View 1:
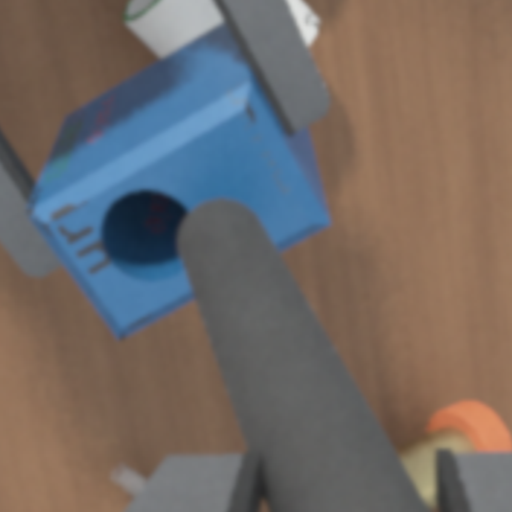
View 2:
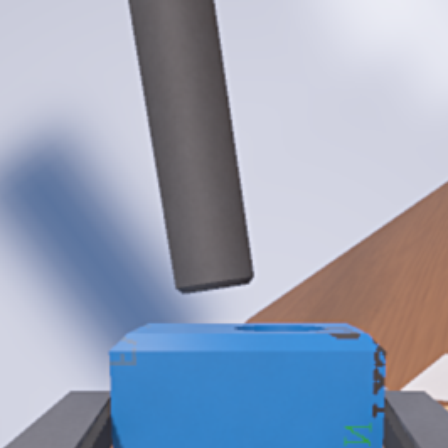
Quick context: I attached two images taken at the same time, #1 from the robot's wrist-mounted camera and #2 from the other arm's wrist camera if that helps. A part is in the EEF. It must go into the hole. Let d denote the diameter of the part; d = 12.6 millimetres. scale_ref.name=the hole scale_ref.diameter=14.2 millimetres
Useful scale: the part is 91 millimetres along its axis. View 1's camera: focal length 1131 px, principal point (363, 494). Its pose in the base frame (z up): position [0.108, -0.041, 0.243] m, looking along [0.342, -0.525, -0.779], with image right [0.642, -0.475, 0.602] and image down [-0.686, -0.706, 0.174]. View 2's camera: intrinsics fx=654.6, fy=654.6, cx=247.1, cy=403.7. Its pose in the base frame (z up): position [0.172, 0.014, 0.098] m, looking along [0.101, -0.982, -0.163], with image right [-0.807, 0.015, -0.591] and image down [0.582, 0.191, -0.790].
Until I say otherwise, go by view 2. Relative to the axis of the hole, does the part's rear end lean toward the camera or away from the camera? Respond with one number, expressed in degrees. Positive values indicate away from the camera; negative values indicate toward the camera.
1.2
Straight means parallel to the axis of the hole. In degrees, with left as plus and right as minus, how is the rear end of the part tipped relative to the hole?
+8.5°
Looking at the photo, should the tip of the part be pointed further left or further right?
It should be pointed further left.
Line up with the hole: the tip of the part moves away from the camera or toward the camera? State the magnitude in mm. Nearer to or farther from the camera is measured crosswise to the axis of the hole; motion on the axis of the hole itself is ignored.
3.8 mm toward
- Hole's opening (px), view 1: (149, 236)
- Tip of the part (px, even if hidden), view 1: (221, 240)
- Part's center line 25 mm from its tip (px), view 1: (248, 300)
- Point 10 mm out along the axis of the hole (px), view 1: (145, 262)
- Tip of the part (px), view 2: (216, 289)
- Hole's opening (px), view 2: (279, 328)
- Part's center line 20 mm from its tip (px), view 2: (195, 157)
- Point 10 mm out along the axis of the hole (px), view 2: (280, 261)
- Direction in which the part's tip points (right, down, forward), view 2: [0.15, 0.97, 0.17]
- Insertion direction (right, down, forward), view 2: [0.00, 0.98, 0.19]
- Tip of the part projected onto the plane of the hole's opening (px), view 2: (216, 326)
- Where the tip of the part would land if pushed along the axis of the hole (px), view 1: (220, 226)
